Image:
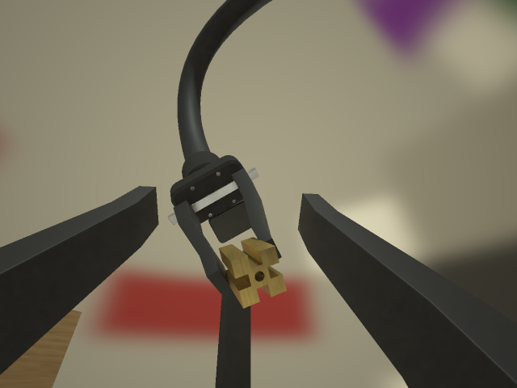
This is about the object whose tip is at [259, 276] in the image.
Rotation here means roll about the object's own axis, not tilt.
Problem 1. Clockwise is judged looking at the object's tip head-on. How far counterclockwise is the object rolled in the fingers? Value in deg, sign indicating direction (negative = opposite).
-15
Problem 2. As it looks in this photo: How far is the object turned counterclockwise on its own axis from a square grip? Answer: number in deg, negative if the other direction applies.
-15
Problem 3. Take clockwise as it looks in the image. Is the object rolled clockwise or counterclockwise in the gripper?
clockwise
